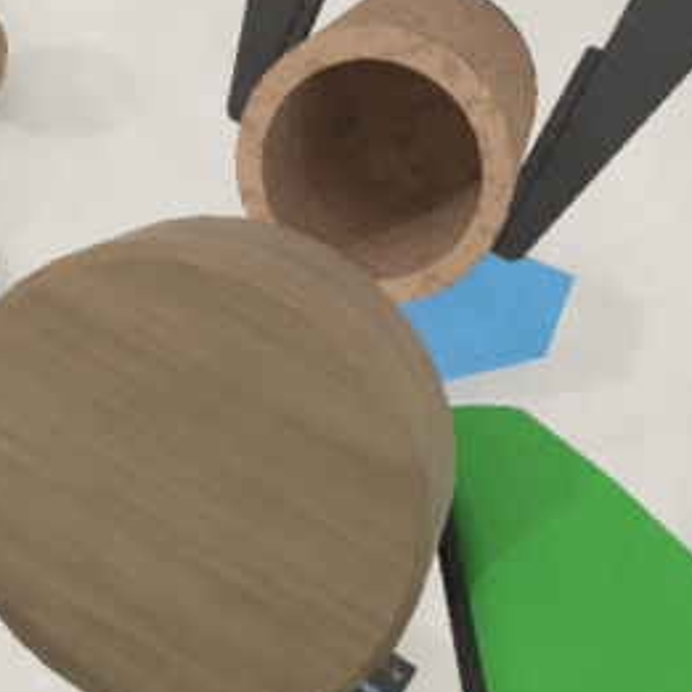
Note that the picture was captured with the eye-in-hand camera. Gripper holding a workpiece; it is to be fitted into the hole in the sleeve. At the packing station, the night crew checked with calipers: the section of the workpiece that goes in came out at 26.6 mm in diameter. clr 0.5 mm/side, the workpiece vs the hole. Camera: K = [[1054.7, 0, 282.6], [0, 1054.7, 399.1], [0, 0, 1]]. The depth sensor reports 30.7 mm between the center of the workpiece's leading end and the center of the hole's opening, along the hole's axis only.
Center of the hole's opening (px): [368, 175]
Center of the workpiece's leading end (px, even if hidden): [304, 363]
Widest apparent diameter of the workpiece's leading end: 212 px
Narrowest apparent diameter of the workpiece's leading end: 196 px
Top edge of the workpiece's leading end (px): [310, 259]
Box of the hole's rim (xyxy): [260, 58, 482, 279]
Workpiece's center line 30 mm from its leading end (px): [202, 469]
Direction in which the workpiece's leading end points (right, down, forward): [0.28, -0.30, 0.91]
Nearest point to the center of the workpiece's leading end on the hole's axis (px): [303, 267]

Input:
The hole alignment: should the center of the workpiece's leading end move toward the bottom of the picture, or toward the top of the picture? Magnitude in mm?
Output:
Up, 10.6 mm

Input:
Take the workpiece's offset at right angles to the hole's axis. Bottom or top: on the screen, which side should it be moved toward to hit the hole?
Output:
top

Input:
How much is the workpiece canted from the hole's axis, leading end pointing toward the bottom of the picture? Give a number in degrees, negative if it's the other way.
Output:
11

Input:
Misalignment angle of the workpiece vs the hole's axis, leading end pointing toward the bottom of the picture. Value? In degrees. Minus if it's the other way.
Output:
11

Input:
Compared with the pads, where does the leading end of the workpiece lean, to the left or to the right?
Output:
Right
